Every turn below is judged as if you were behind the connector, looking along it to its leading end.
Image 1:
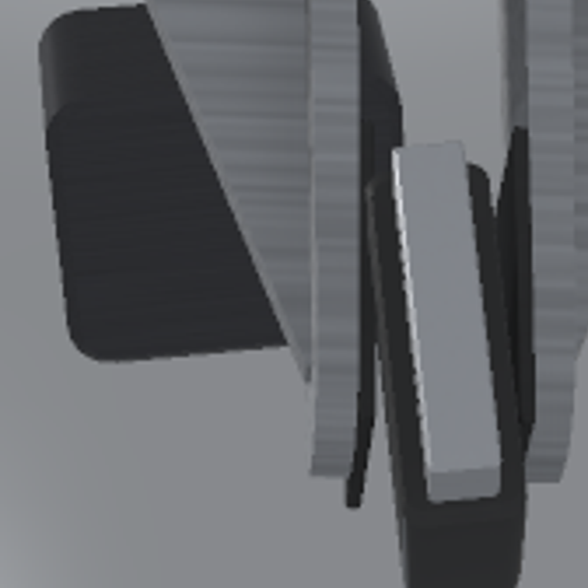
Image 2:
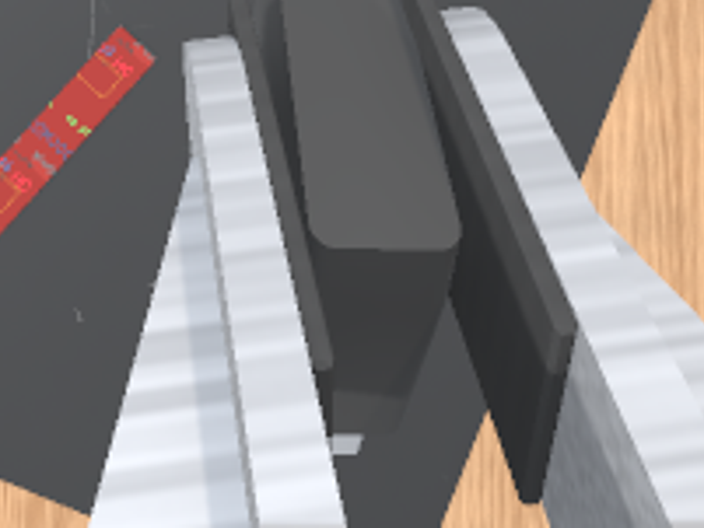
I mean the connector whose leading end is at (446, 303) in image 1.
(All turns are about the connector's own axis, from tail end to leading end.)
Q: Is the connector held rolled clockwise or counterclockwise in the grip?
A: clockwise
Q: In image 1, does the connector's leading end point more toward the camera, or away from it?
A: toward
